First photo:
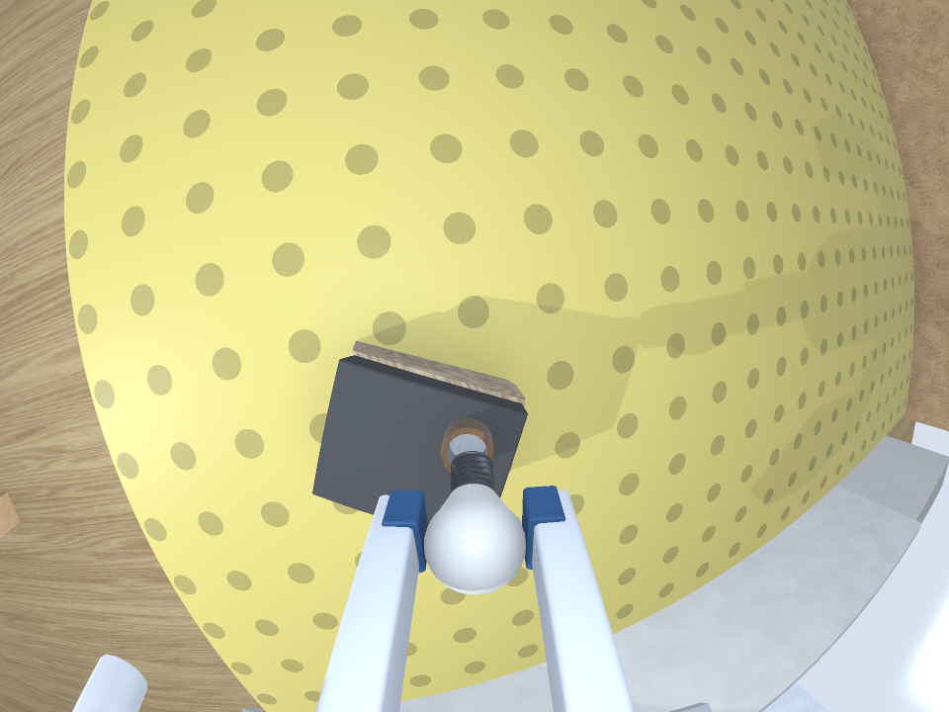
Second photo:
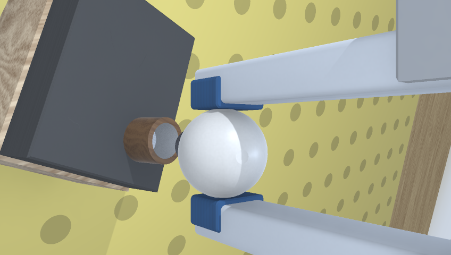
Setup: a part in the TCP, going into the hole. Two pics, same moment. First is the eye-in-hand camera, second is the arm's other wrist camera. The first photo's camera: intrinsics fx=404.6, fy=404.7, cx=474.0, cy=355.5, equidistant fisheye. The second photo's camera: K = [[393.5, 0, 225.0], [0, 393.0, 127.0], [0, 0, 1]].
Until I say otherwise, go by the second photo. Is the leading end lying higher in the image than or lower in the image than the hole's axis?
Lower

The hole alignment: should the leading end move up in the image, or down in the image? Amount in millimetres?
Up, 2 mm

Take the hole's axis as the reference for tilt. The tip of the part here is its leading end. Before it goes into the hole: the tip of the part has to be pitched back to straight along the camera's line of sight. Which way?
Toward the lens

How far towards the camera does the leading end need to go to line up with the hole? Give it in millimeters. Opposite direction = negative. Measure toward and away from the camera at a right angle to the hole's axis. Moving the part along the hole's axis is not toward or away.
1

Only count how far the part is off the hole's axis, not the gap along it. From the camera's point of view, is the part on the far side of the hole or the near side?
The far side

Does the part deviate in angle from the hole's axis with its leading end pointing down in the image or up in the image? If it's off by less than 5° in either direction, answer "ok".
ok
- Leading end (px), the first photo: (471, 463)
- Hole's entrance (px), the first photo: (467, 453)
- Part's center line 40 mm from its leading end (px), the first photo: (476, 573)
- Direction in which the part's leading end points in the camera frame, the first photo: [-0.03, -0.55, 0.83]
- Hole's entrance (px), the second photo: (165, 140)
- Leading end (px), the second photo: (191, 146)
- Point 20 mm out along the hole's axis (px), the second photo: (203, 142)
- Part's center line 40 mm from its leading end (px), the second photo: (234, 155)
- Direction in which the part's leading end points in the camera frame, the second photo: [-0.40, -0.02, 0.92]
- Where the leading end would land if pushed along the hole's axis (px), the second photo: (167, 144)
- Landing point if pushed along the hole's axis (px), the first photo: (471, 451)
